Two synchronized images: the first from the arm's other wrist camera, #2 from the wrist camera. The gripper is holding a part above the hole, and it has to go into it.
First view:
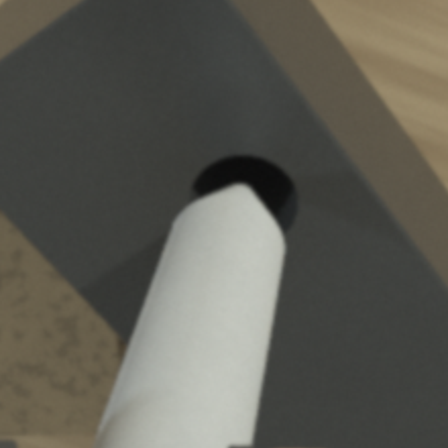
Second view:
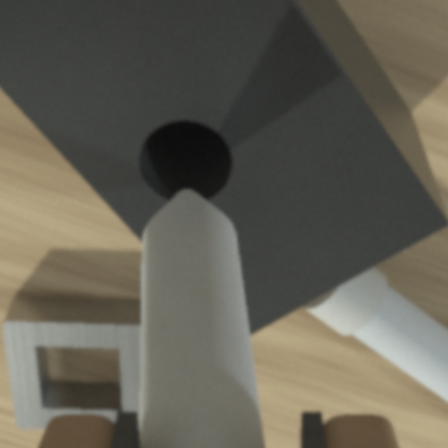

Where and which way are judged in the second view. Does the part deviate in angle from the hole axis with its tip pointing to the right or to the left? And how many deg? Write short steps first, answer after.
Tip at (186, 199)
30 mm back along its center line: (197, 365)
If it were straight, that would be at (167, 361)
The difference has a component of 29.9 px to the right
At about 10.85 px/mm, that's 29.9 / 10.85 = 2.8 mm
Its rear end leans asin(2.8 / 30) = 5° that way, so its tip points to the left
Final answer: Left, 5°
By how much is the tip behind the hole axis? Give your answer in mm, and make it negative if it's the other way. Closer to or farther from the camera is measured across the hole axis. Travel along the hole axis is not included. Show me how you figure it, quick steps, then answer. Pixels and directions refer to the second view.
The second view: tip at (186, 199), hole at (185, 163)
The first view: tip at (239, 196), hole at (243, 203)
Let g be the gap along the axis, d the offset away from the second view's camera, and s the offset to the right in the second view
s ≈ 0.6 mm
In the second view it looks 4.2 mm out along the axis: 0.47 g + 0.88 d - 0.01 s = 4.2
In the first view it looks -0.6 mm out along the axis: 0.51 g - 0.86 d - 0.07 s = -0.6
Solving: g = 3.7 mm, d = 2.8 mm
Final answer: 2.8
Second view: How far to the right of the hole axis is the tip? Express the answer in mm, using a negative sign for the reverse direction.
0.6
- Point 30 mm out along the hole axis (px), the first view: (230, 397)
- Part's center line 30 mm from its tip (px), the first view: (187, 392)
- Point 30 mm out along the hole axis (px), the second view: (166, 312)
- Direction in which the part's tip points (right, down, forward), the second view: [-0.09, -0.56, 0.82]
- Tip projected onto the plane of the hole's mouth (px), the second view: (188, 184)
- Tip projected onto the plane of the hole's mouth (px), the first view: (241, 178)
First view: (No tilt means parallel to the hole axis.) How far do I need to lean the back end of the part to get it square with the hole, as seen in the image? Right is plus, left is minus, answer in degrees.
5°
